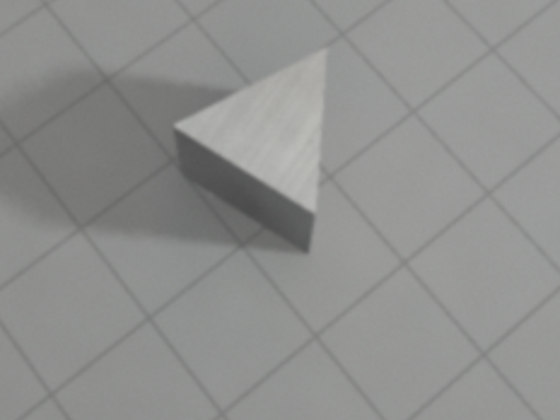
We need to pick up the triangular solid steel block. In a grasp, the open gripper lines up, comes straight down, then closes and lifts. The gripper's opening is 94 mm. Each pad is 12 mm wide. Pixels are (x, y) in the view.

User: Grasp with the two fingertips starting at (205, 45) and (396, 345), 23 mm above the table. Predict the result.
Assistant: It's held firmly, and lifts cleanly.
